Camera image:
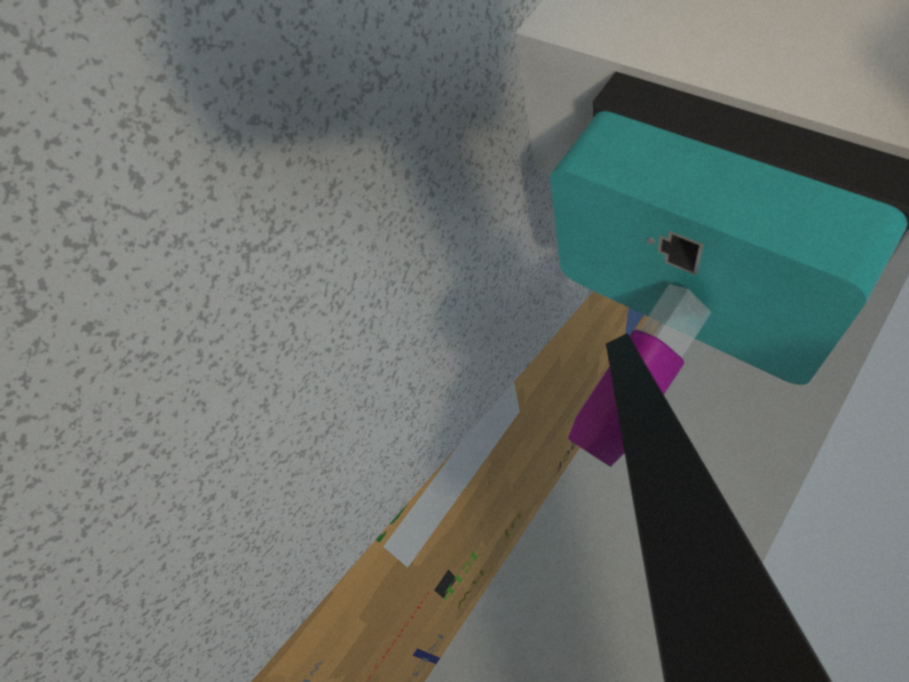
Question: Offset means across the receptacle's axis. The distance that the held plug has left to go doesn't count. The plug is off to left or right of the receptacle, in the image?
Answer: Right
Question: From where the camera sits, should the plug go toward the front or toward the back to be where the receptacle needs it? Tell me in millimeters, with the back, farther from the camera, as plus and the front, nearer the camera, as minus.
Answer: -13.8 mm
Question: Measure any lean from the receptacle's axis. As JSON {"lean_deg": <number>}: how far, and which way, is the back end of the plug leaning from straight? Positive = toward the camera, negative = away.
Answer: {"lean_deg": -14}
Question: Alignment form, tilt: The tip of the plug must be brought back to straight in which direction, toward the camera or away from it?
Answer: The tip must be brought back 14° away from the camera.
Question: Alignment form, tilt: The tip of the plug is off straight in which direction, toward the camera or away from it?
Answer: The tip is off straight by 14° toward the camera.
